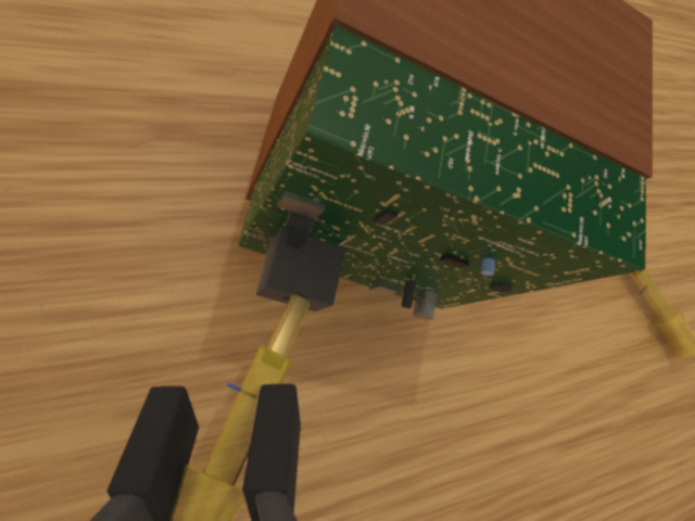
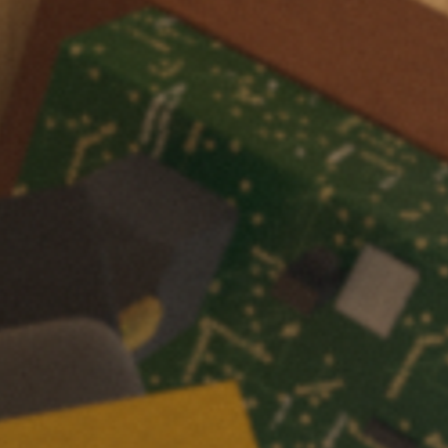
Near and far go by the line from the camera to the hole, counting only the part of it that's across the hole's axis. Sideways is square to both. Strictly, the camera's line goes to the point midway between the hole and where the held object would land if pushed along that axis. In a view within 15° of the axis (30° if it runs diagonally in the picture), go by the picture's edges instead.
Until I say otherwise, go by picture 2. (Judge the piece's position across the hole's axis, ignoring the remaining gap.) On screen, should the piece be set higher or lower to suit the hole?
higher

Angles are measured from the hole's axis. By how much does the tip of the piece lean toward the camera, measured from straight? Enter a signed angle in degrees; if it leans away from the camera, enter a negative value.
-14°

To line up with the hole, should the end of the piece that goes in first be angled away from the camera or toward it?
toward

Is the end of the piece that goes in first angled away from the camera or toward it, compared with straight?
away

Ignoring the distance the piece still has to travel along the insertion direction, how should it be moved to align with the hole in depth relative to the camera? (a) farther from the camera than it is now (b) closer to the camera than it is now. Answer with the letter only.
a

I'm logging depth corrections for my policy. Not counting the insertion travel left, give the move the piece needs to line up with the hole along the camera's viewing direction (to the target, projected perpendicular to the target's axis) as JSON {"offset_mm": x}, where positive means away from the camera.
{"offset_mm": 4.2}

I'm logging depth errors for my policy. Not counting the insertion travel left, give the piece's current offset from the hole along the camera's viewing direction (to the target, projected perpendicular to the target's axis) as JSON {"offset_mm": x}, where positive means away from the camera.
{"offset_mm": -4.2}

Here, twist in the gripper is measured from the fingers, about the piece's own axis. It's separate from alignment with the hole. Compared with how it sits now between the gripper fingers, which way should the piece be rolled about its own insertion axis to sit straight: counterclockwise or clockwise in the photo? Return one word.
counterclockwise
